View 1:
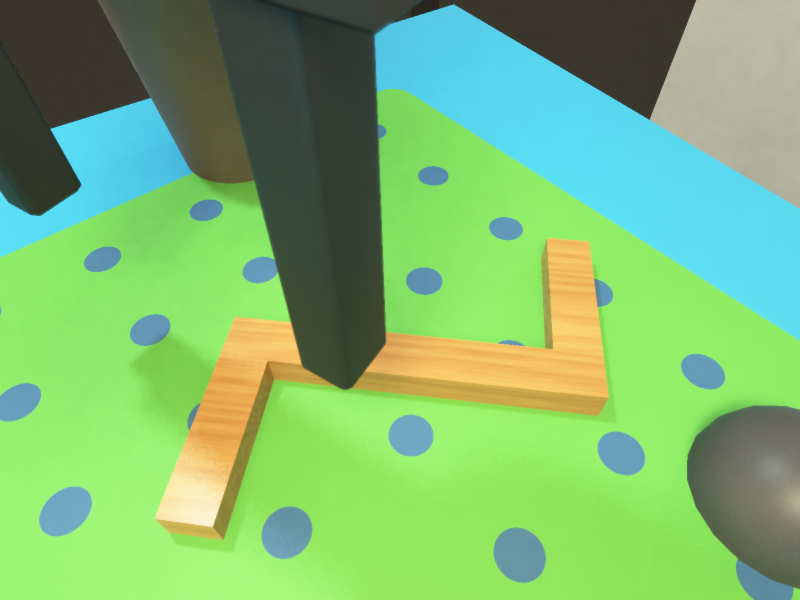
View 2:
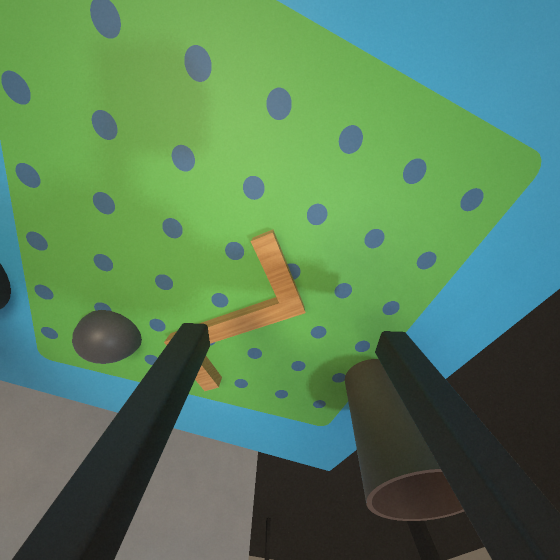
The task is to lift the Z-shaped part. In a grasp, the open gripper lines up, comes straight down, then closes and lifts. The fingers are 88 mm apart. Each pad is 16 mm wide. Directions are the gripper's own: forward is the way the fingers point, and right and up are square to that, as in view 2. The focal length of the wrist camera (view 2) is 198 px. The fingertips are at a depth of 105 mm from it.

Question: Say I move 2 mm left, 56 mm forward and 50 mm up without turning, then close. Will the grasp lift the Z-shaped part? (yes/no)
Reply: no

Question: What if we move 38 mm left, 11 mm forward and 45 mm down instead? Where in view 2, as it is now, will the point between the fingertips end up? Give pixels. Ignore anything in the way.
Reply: (231, 375)

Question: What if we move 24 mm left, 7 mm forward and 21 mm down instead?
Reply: (251, 354)
